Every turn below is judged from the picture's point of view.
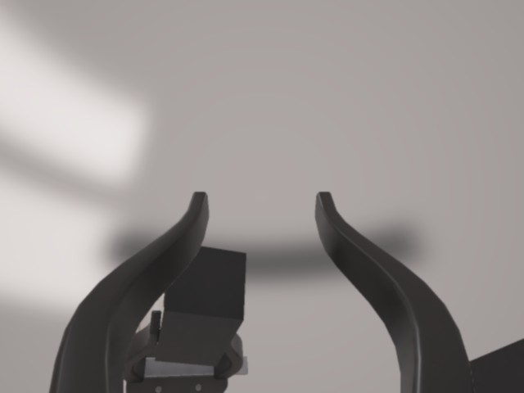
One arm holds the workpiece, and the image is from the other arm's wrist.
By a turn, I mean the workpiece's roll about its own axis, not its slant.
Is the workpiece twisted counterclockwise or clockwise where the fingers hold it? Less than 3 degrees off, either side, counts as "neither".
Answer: Clockwise
